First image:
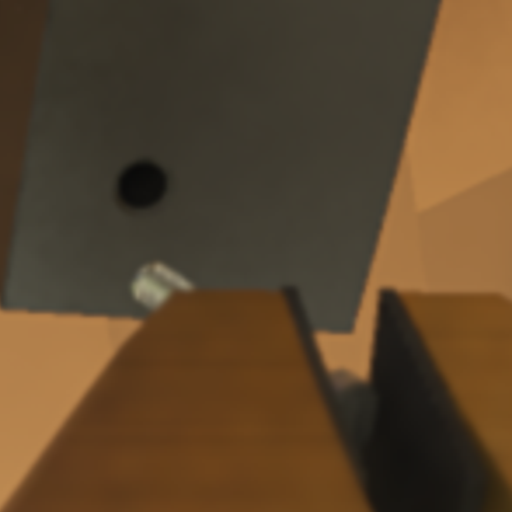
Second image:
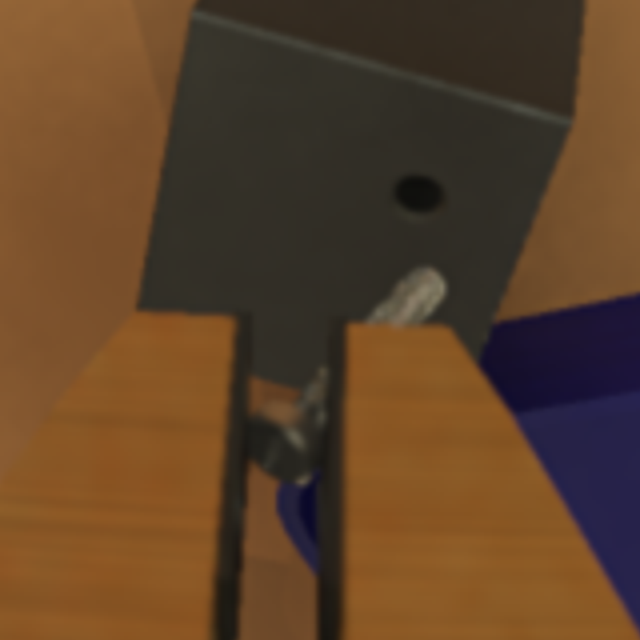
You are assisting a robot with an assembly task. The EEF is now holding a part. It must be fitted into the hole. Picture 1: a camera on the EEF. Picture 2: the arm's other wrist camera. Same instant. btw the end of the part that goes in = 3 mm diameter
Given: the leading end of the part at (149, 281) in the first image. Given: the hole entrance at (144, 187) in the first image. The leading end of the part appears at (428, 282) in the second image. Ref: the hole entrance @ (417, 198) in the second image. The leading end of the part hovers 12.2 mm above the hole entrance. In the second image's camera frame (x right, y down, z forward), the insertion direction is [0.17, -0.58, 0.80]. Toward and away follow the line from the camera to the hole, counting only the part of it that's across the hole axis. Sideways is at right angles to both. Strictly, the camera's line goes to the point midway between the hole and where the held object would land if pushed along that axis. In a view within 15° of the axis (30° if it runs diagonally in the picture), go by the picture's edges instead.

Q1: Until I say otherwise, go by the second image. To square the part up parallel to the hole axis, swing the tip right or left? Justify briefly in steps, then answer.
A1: Tip at (428, 282)
20 mm back along its center line: (285, 441)
If it were straight, that would be at (386, 481)
The difference has a component of 108.1 px left
At about 15.03 px/mm, that's 108.1 / 15.03 = 7.2 mm
Its tail end leans asin(7.2 / 20) = 21° that way, so its tip points right
Answer: left
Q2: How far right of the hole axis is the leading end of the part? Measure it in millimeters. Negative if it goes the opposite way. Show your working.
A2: Tip at (428, 282), hole at (417, 198)
Gap along the axis ≈ 12.2 mm
Pushed straight in, it lands at (449, 183)
Its miss has a component of 28.0 px right
Scale that way ≈ 12.17 px/mm
Offset = 28.0 / 12.17 = 2.3 mm
Answer: 2.3
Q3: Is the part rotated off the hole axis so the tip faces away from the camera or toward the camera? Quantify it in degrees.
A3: 0 deg
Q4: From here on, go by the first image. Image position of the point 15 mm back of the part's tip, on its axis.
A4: (283, 377)
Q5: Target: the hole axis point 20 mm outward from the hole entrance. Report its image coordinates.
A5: (215, 301)
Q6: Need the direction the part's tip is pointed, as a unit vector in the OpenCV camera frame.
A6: [-0.51, -0.47, 0.72]
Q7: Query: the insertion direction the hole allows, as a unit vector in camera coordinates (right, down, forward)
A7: [-0.17, -0.50, 0.85]
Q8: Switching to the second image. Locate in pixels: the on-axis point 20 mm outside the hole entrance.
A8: (378, 369)
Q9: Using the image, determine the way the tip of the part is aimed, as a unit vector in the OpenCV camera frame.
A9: [0.51, -0.46, 0.73]
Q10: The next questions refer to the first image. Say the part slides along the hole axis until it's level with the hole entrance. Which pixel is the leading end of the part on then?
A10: (113, 214)
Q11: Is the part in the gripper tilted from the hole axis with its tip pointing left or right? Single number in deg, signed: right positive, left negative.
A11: -17
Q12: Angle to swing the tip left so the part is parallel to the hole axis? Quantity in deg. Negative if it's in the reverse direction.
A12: -17
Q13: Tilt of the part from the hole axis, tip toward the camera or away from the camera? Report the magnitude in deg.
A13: 12 deg toward
